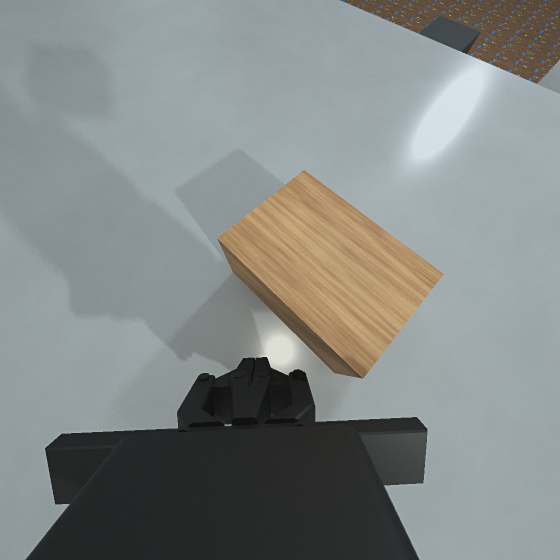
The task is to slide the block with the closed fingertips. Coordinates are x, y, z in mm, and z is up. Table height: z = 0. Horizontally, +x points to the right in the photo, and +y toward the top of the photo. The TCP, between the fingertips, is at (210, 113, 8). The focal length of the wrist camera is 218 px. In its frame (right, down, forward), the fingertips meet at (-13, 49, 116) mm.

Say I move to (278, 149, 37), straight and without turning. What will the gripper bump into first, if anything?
The block

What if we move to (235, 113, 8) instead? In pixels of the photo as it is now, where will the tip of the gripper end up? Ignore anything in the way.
(301, 372)

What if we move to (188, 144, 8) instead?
(219, 314)

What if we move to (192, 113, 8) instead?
(221, 372)
